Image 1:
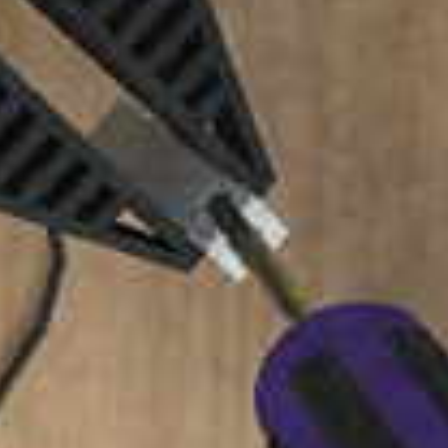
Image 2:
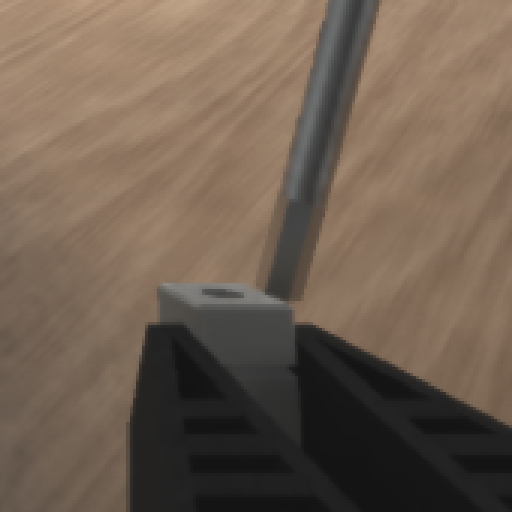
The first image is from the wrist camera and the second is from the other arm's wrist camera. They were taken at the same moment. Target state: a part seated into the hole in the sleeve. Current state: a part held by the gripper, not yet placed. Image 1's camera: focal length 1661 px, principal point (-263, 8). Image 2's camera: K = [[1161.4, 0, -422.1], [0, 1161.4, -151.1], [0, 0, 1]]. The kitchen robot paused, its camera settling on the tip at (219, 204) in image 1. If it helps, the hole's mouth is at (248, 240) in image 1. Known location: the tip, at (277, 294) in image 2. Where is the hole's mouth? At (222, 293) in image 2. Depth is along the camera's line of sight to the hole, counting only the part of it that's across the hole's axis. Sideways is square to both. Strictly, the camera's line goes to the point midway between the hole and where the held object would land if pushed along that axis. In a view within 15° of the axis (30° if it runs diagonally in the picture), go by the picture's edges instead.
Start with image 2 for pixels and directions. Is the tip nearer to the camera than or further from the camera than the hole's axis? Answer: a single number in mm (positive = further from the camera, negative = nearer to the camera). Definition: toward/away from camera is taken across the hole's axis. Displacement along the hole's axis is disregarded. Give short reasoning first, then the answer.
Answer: Image 2: tip at (277, 294), hole at (222, 293)
Image 1: tip at (219, 204), hole at (248, 240)
Let g be the gap along the axis, d the offset away from image 2's camera, and s the offset to the right in image 2
s ≈ 4.9 mm
In image 2 it looks 0.5 mm out along the axis: 0.98 g + 0.22 d = 0.5
In image 1 it looks -1.4 mm across the axis (down is positive): 0.56 d + 0.83 s = -1.4
Solving: g = 2.7 mm, d = -9.8 mm
So: -9.8
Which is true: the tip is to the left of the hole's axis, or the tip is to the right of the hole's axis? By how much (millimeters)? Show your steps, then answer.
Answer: Tip at (277, 294), hole at (222, 293)
Gap along the axis ≈ 2.7 mm
Pushed straight in, it lands at (279, 323)
Its miss has a component of 55.8 px to the right
Scale that way ≈ 11.38 px/mm
Offset = 55.8 / 11.38 = 4.9 mm
So: Right, 4.9 mm
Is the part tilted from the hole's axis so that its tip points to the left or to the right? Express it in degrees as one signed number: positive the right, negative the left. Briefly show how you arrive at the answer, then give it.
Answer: Tip at (277, 294)
20 mm back along its center line: (328, 99)
If it were straight, that would be at (263, 85)
The difference has a component of 63.5 px to the right
At about 12.01 px/mm, that's 63.5 / 12.01 = 5.3 mm
Its tail end leans asin(5.3 / 20) = 15° that way, so its tip points to the left
So: -15
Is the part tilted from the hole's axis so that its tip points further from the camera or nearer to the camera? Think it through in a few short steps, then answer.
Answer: If it were straight, the part would be seen about 78° from end-on
It's seen about 71° from end-on
Its tail end leans 78 - 71 = 7° nearer to the camera, so its tip points further from the camera
So: Further
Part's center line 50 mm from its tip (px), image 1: (366, 411)
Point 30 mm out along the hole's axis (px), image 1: (395, 357)
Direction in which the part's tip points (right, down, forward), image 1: [-0.03, -0.31, 0.95]
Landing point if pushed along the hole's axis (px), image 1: (207, 195)
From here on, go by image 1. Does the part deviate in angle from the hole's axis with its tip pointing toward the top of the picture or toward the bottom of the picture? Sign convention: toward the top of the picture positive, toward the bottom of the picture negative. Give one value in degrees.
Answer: +9
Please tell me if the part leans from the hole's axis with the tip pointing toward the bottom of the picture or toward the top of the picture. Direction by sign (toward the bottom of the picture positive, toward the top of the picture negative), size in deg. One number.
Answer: -9
